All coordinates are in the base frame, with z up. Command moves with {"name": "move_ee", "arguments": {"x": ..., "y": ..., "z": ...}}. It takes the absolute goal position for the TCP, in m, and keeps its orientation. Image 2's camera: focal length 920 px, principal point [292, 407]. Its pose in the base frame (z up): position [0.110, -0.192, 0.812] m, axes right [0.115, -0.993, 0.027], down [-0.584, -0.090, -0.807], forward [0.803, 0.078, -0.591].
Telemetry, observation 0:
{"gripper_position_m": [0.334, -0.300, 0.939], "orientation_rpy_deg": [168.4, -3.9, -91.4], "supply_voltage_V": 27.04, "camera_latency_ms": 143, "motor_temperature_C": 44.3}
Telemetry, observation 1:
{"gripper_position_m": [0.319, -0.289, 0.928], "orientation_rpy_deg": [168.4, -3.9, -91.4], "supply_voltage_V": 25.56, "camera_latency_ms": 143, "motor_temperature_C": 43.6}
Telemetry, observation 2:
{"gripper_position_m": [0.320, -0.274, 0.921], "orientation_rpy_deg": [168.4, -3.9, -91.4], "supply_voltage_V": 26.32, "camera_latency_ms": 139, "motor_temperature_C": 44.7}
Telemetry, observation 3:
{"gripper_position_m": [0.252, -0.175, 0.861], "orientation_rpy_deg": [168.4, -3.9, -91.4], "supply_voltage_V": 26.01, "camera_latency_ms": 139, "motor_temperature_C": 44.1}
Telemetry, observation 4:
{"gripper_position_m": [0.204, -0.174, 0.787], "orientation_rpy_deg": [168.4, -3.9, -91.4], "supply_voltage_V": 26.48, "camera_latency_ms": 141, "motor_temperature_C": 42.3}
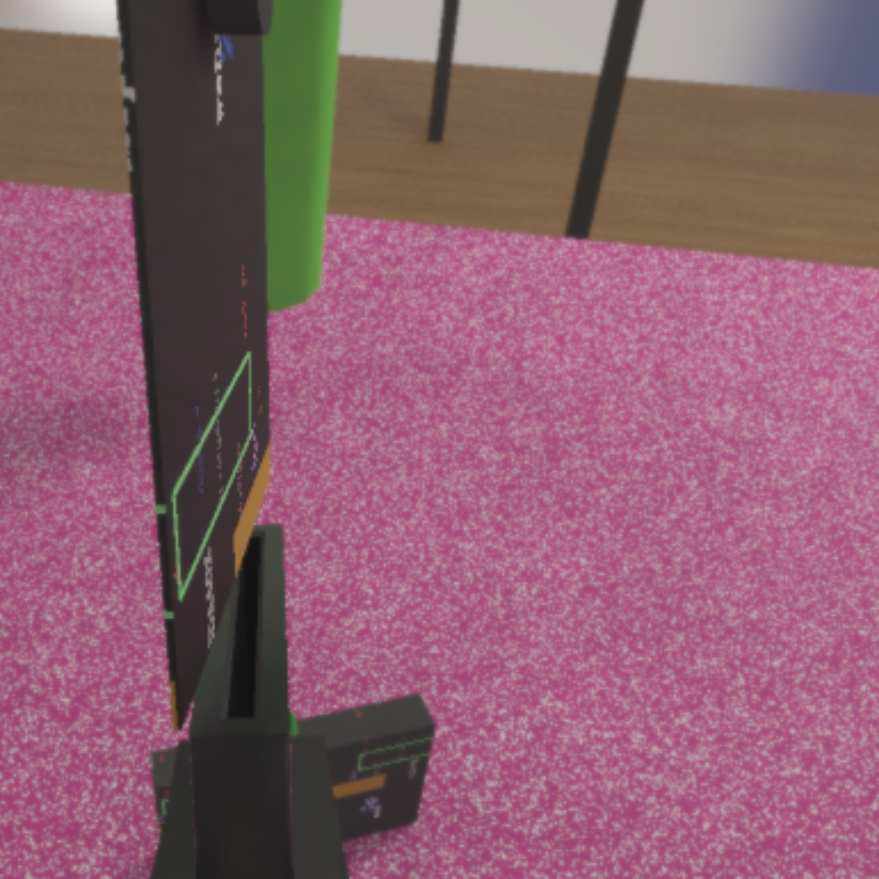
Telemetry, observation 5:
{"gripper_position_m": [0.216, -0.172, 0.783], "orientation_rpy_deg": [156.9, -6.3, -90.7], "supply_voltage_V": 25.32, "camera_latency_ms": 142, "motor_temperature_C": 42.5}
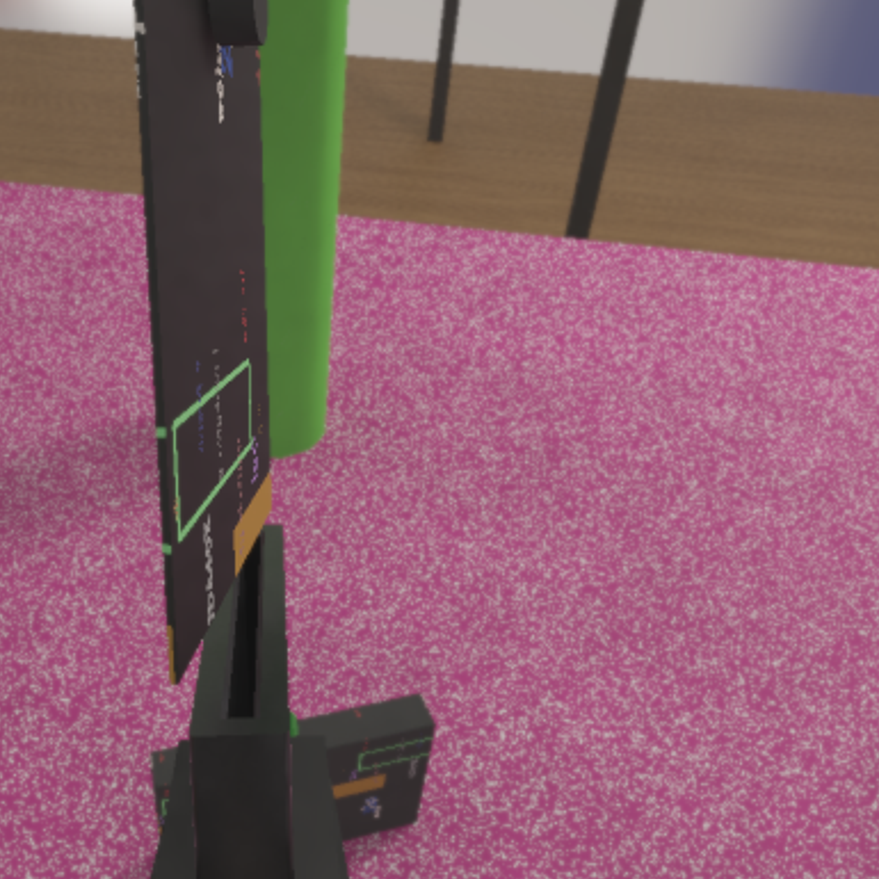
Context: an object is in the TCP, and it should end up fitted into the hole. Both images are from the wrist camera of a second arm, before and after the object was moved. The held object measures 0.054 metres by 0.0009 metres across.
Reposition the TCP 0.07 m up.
{"name": "move_ee", "arguments": {"x": 0.216, "y": -0.172, "z": 0.853}}

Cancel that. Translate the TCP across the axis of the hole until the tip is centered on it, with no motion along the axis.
{"name": "move_ee", "arguments": {"x": 0.223, "y": -0.173, "z": 0.780}}

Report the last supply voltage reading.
25.32 V
